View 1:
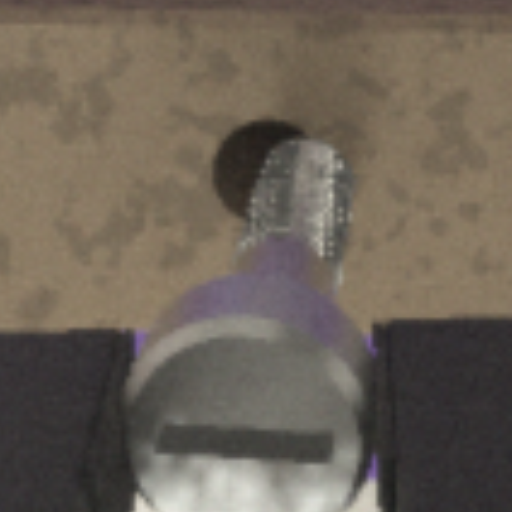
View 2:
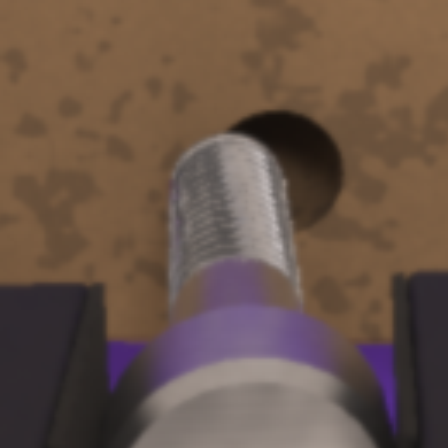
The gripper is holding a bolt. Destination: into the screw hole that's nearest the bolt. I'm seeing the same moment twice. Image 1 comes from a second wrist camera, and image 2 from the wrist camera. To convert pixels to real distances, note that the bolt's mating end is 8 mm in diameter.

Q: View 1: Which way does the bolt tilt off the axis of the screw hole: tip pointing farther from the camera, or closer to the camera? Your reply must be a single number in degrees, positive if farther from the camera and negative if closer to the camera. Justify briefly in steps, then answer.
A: If it were straight, the bolt would be seen about 23° from end-on
It's seen about 24° from end-on
Its tail end leans 24 - 23 = 1° farther from the camera, so its tip points closer to the camera
Answer: -1

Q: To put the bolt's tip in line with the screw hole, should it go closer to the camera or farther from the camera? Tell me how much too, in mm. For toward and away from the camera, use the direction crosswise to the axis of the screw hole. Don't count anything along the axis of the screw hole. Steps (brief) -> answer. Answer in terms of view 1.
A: View 1: tip at (308,180), screw hole at (267,172)
View 2: tip at (226,186), screw hole at (276,173)
Let g be the gap along the axis, d the offset away from view 1's camera, and s the offset to the right in view 1
s ≈ 3.4 mm
In view 1 it looks 0.4 mm out along the axis: 0.38 g + 0.92 d - 0.03 s = 0.4
In view 2 it looks 1.1 mm out along the axis: 0.42 g - 0.91 d + 0.01 s = 1.1
Solving: g = 2.0 mm, d = -0.3 mm
Answer: Farther, 0.3 mm

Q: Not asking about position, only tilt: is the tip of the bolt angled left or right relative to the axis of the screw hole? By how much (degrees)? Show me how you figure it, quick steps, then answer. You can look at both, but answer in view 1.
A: Tip at (308,180)
30 mm back along its center line: (259,377)
If it were straight, that would be at (302,371)
The difference has a component of 42.8 px left
At about 15.98 px/mm, that's 42.8 / 15.98 = 2.7 mm
Its tail end leans asin(2.7 / 30) = 5° that way, so its tip points right
Answer: Right, 5 deg

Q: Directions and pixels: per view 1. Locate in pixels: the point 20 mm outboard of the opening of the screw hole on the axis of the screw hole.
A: (256,284)

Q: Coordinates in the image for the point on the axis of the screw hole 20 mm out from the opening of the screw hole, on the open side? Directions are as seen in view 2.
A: (266,320)

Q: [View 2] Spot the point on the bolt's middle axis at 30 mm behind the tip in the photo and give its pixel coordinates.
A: (244,429)

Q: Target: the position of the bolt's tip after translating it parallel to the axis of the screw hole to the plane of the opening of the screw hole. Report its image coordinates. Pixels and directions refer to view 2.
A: (228,174)

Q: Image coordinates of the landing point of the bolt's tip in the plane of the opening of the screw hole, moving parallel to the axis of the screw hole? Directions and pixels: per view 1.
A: (308,171)
